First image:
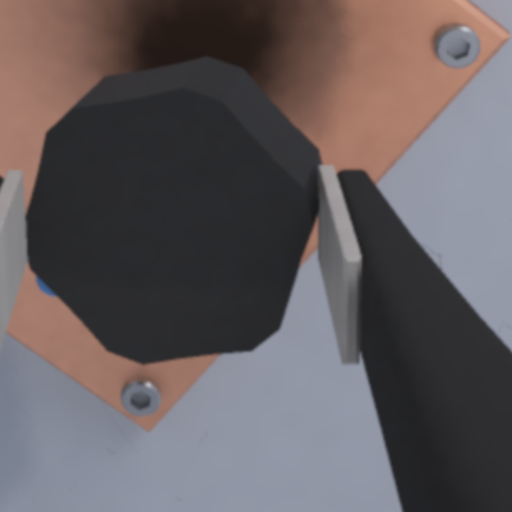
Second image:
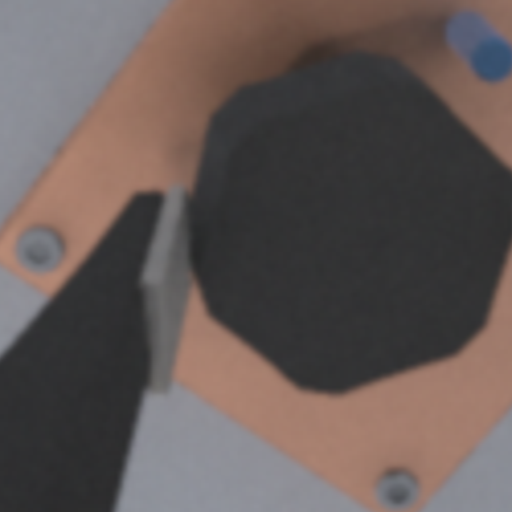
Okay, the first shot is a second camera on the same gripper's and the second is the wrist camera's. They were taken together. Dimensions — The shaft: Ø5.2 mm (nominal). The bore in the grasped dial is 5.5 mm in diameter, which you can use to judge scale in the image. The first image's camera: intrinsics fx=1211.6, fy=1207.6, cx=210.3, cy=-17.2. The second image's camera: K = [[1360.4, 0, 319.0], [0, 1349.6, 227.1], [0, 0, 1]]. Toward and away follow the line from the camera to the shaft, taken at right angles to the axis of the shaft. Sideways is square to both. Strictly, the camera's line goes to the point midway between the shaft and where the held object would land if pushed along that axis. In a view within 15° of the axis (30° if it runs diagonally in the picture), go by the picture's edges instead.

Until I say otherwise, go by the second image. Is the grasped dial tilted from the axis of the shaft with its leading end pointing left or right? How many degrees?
Left, 7°
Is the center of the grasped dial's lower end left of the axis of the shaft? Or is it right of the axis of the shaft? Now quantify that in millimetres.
Left, 23.1 mm
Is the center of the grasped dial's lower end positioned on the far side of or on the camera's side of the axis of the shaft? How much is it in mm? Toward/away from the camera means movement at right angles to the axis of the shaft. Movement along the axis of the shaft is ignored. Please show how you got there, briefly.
The second image: leading end at x=333, y=201, shaft at x=494, y=61
The first image: leading end at x=188, y=187, shaft at x=54, y=281
Let g be the gap along the axis, d the offset away from the second image's camera, and s the offset to the right in the second image
s ≈ -23.1 mm
In the second image it looks -0.7 mm out along the axis: 0.27 g + 0.92 d + 0.27 s = -0.7
In the first image it looks -15.9 mm out along the axis: 0.51 g - 0.59 d + 0.62 s = -15.9
Solving: g = 2.9 mm, d = 5.2 mm
=> Far side, 5.2 mm
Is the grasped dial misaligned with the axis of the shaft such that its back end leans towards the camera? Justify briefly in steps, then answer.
If it were straight, the grasped dial would be seen about 18° from end-on
It's seen about 24° from end-on
Its back end leans 24 - 18 = 6° away from the camera, so its leading end points towards the camera
=> No
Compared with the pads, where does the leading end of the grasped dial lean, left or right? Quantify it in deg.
Left, 13°
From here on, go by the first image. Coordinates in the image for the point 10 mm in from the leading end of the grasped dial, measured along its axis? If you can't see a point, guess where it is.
x=169, y=219
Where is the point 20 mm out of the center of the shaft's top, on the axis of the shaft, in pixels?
x=25, y=368
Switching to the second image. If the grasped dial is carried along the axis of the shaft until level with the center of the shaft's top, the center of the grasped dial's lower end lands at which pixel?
x=332, y=194
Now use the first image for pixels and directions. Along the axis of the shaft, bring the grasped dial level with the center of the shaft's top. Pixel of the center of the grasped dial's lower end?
x=190, y=178
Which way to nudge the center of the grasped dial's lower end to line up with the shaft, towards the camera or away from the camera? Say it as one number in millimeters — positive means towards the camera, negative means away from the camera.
-19.2
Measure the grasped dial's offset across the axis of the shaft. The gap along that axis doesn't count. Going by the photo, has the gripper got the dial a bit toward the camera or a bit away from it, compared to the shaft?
A bit toward the camera, 19.2 mm.
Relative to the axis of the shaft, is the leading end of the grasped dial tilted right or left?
Right
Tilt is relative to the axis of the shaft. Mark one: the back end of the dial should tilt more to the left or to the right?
right
